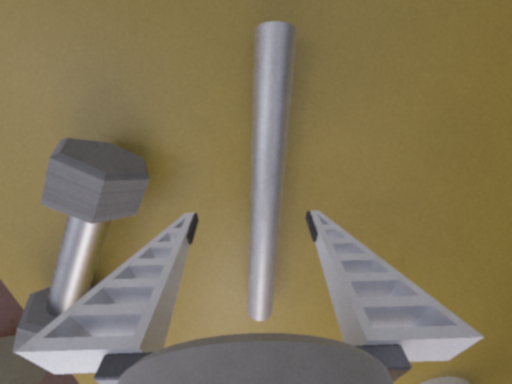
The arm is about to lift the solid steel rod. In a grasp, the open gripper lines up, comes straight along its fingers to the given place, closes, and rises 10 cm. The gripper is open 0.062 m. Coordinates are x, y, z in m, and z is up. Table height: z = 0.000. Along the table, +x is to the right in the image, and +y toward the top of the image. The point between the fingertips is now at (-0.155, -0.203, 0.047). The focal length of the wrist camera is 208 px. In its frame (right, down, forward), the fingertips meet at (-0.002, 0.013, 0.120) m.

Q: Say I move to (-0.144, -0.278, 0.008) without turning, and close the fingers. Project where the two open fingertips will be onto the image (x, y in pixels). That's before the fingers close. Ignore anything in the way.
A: (229, 273) and (300, 271)

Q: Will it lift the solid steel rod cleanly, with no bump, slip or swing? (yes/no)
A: no

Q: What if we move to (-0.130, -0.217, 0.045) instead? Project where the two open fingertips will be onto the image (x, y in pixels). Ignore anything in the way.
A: (242, 235) and (342, 233)

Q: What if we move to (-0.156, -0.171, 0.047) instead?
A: (189, 161) and (308, 159)

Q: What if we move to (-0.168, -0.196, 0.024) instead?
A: (185, 192) and (278, 190)

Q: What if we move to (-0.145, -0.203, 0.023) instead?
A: (221, 199) and (311, 198)

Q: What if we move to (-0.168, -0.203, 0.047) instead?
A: (173, 216) and (281, 214)

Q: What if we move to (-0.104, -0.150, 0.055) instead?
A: (293, 120) and (427, 118)

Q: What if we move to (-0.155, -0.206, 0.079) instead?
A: (181, 256) and (323, 253)

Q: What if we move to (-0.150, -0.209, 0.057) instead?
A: (203, 235) and (317, 232)
